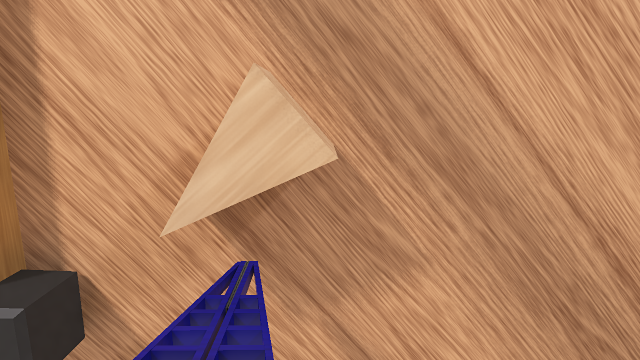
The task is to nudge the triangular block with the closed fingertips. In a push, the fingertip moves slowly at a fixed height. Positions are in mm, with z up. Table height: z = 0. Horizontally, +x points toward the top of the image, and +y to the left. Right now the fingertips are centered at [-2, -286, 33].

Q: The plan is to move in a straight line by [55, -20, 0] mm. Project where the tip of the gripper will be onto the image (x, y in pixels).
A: [290, 142]

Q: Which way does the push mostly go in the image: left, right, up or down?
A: up

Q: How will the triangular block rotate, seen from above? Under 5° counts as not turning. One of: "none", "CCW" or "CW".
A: CCW

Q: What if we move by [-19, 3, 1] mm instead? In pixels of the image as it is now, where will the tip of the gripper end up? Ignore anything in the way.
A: [243, 304]
